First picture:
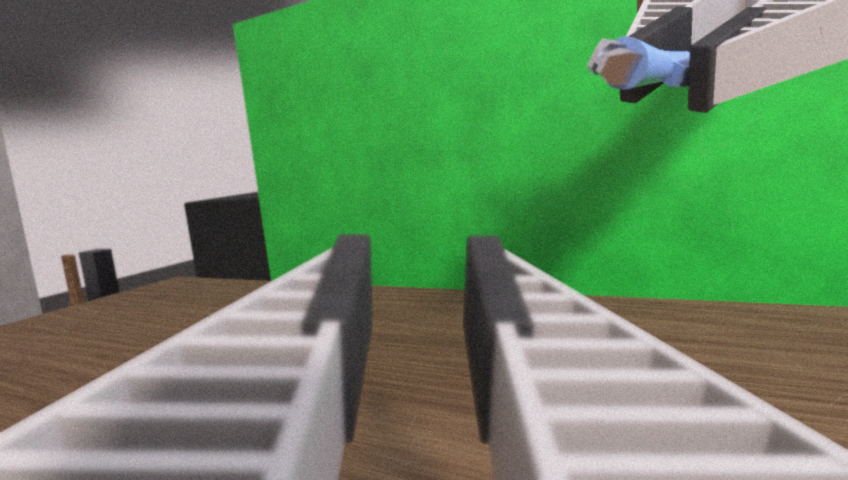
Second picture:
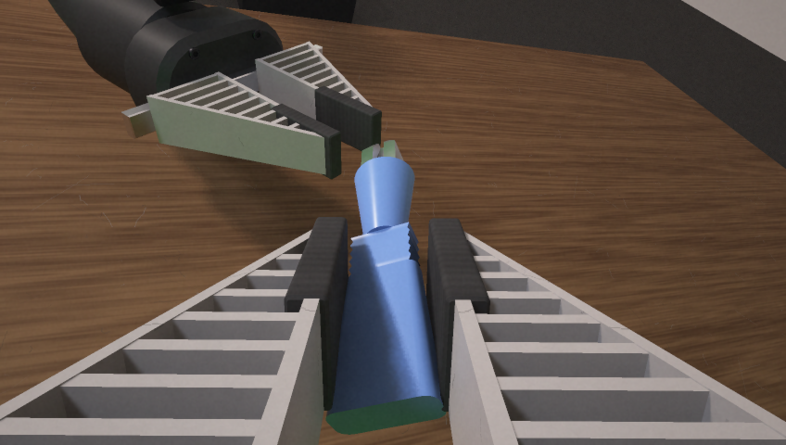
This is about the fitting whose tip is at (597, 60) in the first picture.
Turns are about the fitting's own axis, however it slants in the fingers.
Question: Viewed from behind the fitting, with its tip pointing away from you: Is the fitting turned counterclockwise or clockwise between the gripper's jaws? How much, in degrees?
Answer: Counterclockwise, 21 degrees

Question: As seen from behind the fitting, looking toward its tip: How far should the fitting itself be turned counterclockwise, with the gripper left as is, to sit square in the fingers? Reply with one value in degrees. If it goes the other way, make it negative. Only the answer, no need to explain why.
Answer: -21

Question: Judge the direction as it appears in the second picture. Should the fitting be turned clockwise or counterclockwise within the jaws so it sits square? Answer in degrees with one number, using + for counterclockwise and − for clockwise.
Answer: -21

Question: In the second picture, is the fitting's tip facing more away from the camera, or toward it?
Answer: Away
